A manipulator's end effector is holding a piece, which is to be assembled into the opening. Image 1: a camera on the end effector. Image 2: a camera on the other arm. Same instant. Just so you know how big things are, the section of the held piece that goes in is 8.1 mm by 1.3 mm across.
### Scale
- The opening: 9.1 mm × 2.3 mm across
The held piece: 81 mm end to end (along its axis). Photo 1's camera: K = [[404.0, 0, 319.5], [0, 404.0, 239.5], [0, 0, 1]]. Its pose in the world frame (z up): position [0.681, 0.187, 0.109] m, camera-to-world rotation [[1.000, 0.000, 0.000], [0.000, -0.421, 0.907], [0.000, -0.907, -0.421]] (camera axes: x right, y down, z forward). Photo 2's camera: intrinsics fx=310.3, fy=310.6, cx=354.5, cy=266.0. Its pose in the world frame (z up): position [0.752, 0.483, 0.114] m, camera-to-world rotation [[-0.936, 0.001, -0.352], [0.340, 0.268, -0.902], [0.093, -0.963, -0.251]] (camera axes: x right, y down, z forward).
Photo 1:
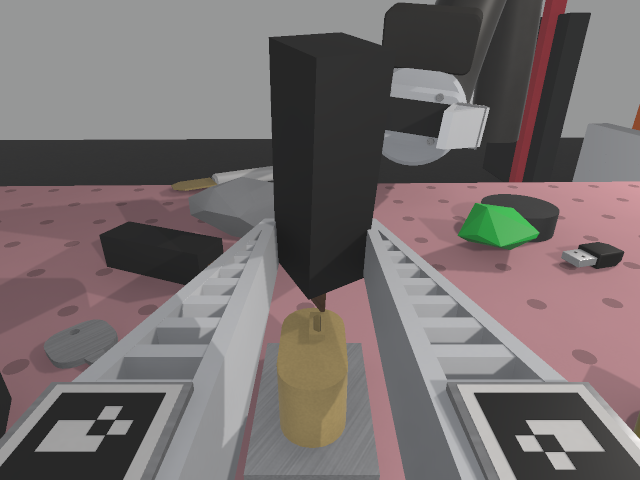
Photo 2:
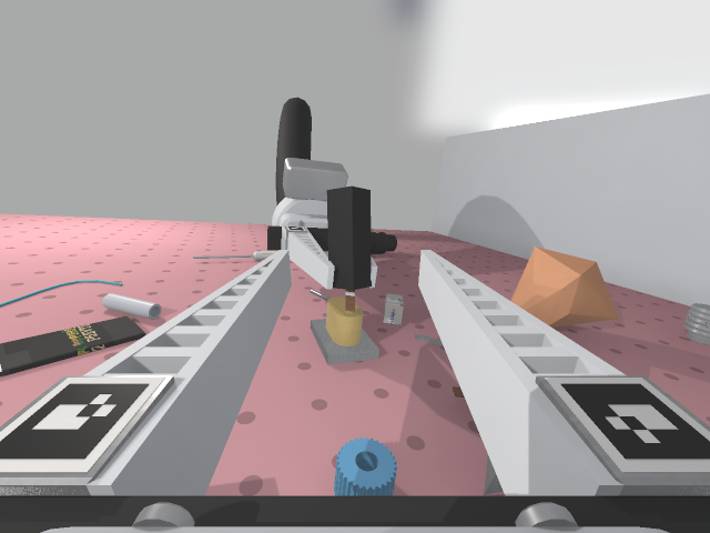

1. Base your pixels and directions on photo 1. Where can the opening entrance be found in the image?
(317, 322)

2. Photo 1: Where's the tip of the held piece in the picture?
(317, 305)

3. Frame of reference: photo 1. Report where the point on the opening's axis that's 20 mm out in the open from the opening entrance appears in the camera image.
(316, 267)

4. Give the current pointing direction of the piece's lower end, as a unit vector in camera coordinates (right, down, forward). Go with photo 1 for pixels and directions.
[-0.04, 0.80, 0.60]

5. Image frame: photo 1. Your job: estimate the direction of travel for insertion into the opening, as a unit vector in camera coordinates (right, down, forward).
[0.00, 0.91, 0.42]

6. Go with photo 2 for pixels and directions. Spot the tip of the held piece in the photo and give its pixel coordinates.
(350, 311)

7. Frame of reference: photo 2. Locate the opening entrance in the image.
(346, 307)

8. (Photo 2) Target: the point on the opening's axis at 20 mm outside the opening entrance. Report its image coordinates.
(349, 280)

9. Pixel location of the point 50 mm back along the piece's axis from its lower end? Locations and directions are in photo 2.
(349, 236)

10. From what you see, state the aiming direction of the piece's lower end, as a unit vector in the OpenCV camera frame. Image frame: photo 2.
[0.02, 1.00, 0.08]

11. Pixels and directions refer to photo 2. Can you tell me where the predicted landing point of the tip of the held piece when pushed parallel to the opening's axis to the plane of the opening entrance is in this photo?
(350, 312)

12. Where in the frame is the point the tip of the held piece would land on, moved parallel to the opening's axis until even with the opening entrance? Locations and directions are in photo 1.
(317, 307)

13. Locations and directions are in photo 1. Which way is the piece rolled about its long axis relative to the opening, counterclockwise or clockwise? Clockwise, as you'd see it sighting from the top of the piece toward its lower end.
counterclockwise

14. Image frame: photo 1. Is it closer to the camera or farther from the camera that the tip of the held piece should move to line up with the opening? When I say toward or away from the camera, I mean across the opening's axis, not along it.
closer

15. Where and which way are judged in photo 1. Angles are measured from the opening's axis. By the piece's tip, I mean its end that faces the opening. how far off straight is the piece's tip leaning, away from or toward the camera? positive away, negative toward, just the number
+12°

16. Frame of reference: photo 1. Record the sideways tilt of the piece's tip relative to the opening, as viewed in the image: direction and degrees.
Left, 2°

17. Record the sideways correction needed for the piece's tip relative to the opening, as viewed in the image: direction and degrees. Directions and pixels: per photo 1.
Right, 2°

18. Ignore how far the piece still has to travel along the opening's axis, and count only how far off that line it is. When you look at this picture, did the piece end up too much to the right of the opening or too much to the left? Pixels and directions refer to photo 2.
right

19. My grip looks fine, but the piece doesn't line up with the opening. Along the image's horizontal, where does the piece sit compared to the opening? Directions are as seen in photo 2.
To the right of it.
